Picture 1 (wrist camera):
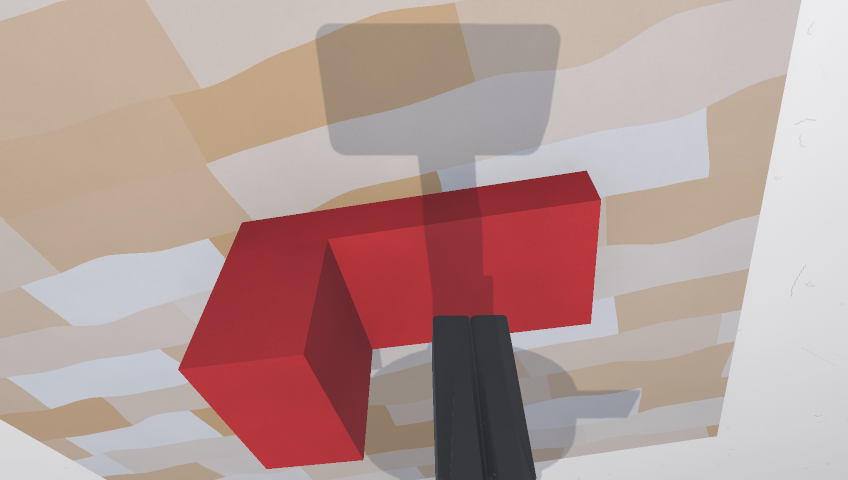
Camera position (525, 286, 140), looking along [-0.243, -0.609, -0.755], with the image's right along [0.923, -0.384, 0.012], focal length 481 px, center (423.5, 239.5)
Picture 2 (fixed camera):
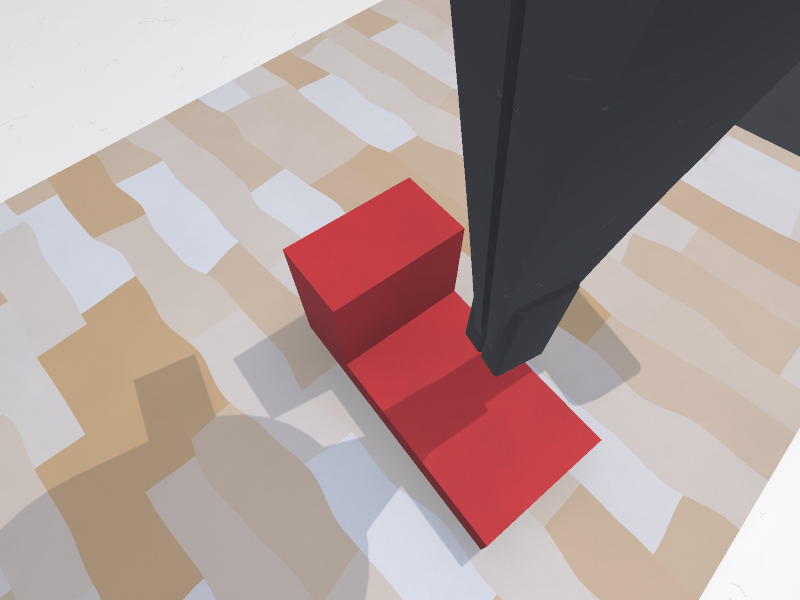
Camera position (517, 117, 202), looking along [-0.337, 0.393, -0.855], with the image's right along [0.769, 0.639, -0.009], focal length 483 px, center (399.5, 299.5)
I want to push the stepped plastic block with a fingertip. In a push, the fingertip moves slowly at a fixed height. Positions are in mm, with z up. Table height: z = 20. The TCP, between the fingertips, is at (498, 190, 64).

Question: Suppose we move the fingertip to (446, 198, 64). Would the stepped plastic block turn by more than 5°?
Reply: Yes
